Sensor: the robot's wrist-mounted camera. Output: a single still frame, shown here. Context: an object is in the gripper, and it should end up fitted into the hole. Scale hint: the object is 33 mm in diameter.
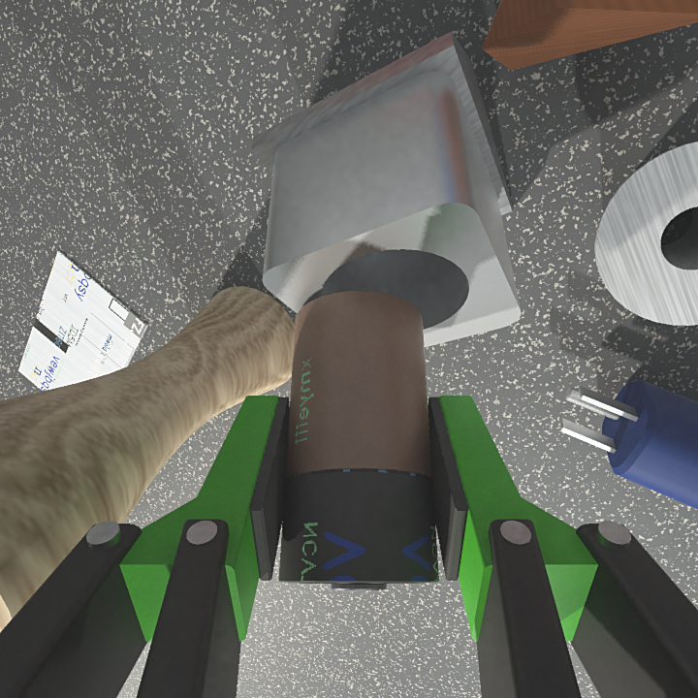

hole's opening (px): (394,297)
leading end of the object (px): (358,323)
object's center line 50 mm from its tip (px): (358,526)
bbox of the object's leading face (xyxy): [295, 289, 422, 350]
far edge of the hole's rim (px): (393,334)
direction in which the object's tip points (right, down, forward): [0.00, -0.91, 0.42]
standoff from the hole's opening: 2 mm
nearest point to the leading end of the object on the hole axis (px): (394,302)
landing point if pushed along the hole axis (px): (358,318)

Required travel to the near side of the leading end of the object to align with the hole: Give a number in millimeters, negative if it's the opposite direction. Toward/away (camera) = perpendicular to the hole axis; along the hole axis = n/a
+9

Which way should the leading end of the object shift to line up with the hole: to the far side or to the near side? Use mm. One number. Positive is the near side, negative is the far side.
+9

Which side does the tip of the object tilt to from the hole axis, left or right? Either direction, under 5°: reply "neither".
neither

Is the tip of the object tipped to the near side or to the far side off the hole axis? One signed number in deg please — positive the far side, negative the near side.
-3

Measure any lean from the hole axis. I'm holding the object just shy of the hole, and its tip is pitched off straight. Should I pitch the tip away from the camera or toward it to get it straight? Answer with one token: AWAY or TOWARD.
AWAY

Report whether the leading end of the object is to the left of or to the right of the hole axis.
left

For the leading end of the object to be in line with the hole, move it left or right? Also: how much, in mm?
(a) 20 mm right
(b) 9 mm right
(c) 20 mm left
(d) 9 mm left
b
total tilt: 3°
